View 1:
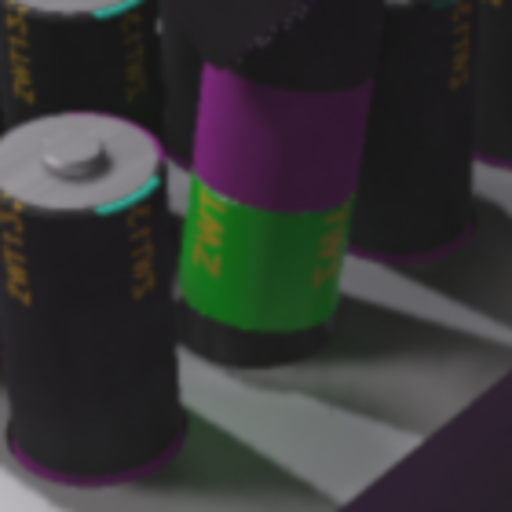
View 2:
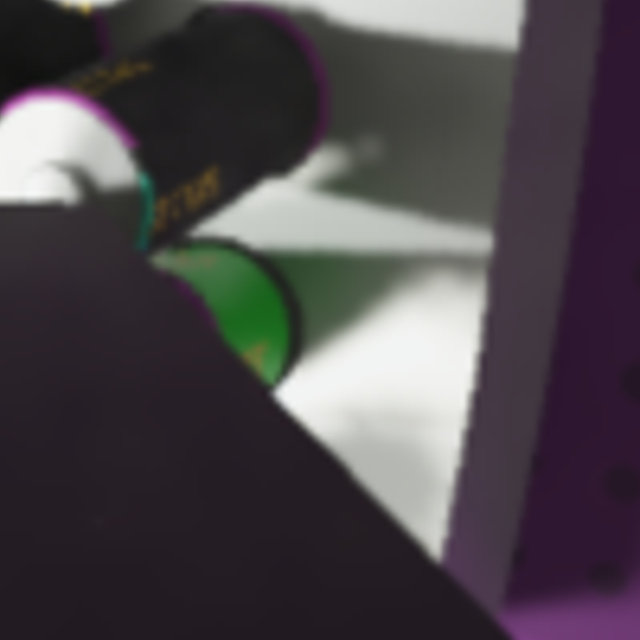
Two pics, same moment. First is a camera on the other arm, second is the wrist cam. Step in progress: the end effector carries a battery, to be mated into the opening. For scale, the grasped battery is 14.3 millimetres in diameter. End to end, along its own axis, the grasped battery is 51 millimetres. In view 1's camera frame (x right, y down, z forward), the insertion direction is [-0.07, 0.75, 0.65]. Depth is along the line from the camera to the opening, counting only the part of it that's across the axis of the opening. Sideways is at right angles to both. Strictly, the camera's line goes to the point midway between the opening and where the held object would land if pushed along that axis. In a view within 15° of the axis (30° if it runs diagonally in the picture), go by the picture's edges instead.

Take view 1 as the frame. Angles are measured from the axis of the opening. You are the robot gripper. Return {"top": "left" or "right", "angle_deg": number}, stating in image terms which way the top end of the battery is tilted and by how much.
{"top": "right", "angle_deg": 9}
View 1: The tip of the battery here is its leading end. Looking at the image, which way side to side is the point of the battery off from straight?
Left
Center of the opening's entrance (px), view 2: x=223, y=320
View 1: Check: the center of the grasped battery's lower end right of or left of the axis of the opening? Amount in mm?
0.2 mm right
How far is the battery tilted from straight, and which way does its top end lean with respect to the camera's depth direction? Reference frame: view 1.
9 degrees, top end away from the camera
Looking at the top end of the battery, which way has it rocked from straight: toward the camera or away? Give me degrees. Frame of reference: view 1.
Away from the camera, 9°
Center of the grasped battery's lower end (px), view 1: x=257, y=294
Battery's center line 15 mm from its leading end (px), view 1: x=278, y=144
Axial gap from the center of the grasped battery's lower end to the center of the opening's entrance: 2.5 mm
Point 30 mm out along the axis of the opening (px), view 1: x=247, y=29
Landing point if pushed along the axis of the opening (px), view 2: x=225, y=320
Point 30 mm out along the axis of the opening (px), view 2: x=23, y=463
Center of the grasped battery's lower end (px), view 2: x=210, y=330
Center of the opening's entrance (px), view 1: x=256, y=316
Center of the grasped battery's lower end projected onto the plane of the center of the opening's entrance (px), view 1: x=258, y=316
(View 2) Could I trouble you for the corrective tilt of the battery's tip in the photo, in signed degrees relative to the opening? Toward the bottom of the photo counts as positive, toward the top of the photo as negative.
-8°
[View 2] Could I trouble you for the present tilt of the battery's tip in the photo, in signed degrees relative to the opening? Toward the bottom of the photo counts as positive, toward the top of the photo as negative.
+8°
